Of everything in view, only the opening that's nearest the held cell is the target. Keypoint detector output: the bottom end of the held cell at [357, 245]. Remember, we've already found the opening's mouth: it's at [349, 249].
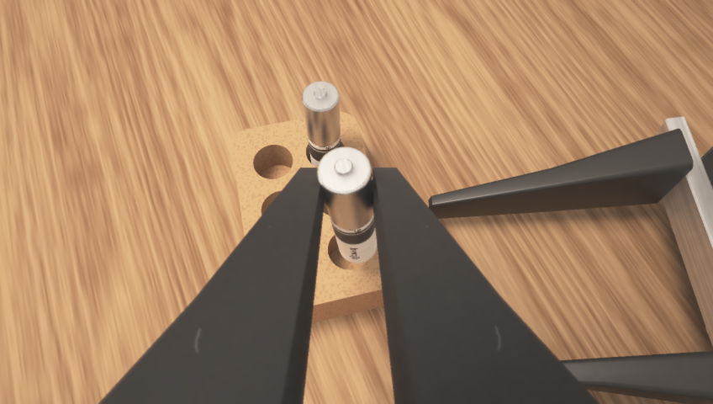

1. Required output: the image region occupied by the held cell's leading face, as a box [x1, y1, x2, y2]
[339, 228, 375, 262]
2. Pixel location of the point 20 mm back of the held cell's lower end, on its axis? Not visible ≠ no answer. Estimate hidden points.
[352, 217]
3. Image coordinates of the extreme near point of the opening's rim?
[348, 269]
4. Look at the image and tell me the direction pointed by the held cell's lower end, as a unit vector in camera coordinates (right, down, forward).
[0.06, 0.42, 0.91]
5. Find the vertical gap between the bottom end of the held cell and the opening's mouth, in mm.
12.7
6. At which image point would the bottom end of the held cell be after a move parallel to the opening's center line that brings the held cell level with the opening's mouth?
[357, 259]
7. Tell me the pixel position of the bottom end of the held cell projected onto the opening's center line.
[349, 234]
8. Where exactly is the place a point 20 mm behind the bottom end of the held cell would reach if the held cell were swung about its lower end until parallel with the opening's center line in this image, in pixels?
[359, 217]
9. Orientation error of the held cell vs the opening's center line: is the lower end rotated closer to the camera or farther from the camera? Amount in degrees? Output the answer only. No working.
0 degrees
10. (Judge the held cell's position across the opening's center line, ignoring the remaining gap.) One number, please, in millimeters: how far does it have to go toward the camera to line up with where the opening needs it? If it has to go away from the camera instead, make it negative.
-3.3 mm
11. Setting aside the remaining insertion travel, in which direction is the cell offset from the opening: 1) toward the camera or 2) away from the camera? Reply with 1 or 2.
1
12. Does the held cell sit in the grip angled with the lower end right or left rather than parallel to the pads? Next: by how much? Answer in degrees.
4 degrees right
